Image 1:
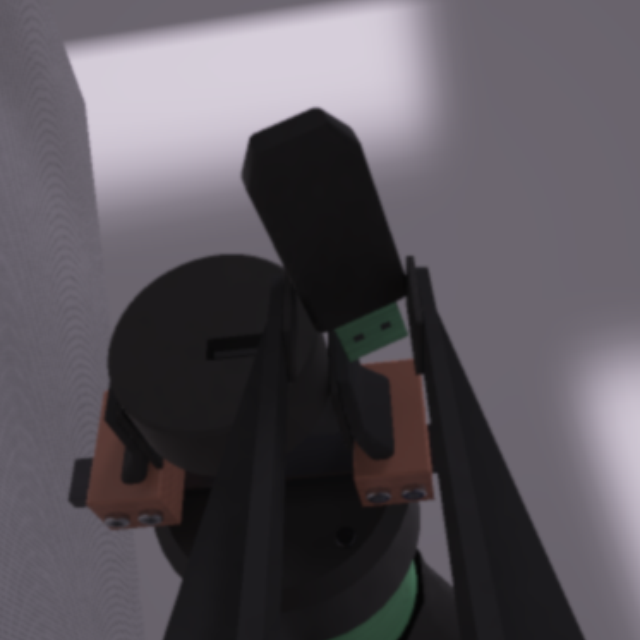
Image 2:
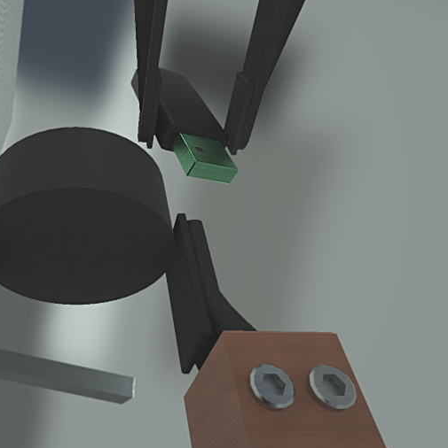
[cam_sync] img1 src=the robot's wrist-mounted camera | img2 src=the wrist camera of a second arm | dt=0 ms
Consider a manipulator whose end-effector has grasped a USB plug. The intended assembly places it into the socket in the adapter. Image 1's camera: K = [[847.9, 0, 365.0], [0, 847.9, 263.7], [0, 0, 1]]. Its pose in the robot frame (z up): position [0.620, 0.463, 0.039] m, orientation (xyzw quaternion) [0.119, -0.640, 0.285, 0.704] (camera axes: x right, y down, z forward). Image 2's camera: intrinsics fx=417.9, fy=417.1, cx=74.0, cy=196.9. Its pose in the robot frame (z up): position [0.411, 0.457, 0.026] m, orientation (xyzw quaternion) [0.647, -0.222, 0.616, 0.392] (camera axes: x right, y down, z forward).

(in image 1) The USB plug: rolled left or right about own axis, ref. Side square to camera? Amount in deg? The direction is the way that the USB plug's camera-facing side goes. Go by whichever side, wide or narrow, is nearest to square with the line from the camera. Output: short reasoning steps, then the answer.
Across its tip, its midline runs from (346, 354) to (405, 327)
Square to the camera, that would run from (346, 353) to (405, 328)
So it's rolled about 2° right
Final answer: 2° right
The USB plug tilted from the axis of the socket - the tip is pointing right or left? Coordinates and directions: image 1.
Right
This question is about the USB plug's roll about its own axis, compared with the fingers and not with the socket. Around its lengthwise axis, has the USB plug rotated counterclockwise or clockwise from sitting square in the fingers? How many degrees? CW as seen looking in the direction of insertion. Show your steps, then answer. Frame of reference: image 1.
Across its tip, its midline runs from (346, 354) to (405, 327)
Square in the fingers, that would run from (344, 347) to (407, 334)
So it's rolled about 17° counterclockwise
Final answer: 17° counterclockwise
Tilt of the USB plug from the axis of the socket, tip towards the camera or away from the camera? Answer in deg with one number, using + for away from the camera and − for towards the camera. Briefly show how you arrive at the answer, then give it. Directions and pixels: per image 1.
Tip at (375, 341)
50 mm back along its center line: (291, 139)
If it were straight, that would be at (337, 152)
The difference has a component of 29.0 px away from the camera
At about 4.97 px/mm, that's 29.0 / 4.97 = 5.8 mm
Its tail end leans asin(5.8 / 50) = 7° that way, so its tip points towards the camera
Final answer: -7
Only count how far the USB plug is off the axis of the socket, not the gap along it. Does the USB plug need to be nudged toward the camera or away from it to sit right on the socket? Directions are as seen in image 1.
Away from it
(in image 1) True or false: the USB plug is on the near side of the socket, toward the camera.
True
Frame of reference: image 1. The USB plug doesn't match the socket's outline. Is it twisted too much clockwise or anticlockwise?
anticlockwise
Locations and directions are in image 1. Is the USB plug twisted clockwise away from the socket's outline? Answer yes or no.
No
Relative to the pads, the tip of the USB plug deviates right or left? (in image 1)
Right
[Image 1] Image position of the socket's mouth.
(238, 346)
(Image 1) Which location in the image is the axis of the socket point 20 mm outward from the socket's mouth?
(210, 286)
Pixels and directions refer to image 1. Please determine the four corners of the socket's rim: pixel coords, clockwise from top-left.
(207, 339), (270, 332), (269, 354), (205, 360)
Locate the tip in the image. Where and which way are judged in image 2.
(213, 173)
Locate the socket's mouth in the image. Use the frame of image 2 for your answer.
(98, 185)
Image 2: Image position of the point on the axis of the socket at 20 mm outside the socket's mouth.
(96, 132)
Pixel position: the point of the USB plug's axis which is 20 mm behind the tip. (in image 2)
(185, 127)
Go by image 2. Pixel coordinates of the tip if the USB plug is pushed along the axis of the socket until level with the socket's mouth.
(214, 177)
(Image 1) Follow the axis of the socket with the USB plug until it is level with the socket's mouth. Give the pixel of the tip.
(376, 345)
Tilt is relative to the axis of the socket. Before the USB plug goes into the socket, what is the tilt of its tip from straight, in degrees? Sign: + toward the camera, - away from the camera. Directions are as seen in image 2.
+3°
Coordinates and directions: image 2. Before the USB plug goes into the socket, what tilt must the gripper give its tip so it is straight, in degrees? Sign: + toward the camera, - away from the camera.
-3°
